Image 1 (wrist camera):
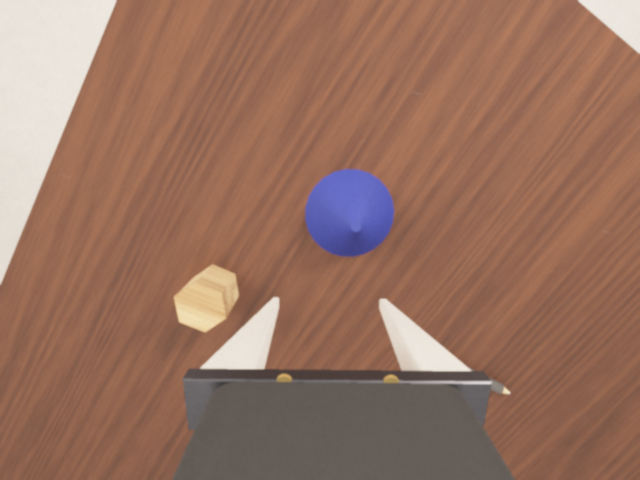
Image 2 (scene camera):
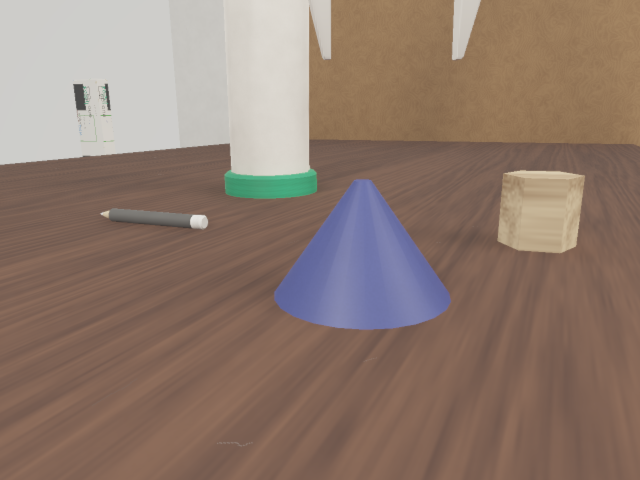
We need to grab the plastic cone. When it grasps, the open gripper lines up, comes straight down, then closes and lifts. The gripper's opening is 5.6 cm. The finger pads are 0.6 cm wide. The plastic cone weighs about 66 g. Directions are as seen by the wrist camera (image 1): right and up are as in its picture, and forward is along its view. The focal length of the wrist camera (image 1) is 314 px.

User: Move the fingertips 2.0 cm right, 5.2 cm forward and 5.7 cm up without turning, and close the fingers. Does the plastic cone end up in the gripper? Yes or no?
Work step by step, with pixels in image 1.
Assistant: Open fingertips: (316, 208) and (394, 209)
Their height above the table: 3.2 cm
Way in: clear.
The fingers overlap it by 1.1 cm from their tips.
They meet a corner or a slope.
That's too steep for friction to hold.
Answer: No

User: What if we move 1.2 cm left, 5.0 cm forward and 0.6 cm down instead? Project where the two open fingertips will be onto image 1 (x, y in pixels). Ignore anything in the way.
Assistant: (271, 296) and (349, 297)

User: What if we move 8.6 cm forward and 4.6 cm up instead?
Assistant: (292, 226) and (359, 227)
